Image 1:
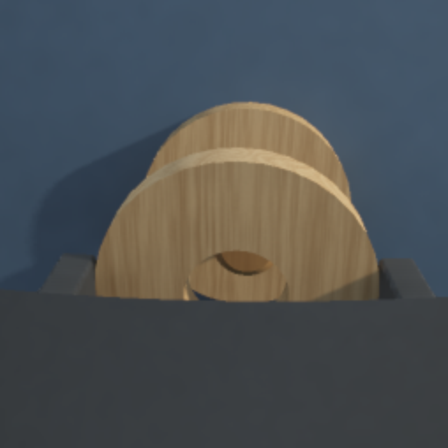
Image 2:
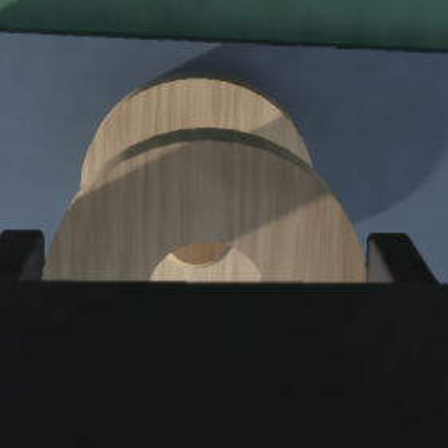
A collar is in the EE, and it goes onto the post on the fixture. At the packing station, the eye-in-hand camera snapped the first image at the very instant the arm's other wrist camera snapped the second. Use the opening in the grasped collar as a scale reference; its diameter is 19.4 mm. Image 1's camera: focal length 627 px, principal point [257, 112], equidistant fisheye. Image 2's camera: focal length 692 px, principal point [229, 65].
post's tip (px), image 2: [195, 237]
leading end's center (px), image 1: [237, 275]
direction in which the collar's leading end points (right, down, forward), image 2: [-0.04, -0.17, 0.98]
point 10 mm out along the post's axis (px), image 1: [247, 267]
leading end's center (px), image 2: [205, 274]
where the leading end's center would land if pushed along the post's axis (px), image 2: [206, 238]
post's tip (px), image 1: [247, 248]
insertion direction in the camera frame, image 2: [-0.03, -0.20, 0.98]
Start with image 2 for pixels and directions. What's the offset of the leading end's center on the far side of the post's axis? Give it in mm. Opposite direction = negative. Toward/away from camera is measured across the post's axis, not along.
0
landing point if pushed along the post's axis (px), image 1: [237, 247]
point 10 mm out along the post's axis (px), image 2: [194, 262]
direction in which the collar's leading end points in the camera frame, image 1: [-0.01, -0.23, 0.97]
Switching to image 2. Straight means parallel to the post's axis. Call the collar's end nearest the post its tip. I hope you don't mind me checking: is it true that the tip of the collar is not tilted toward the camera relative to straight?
Yes
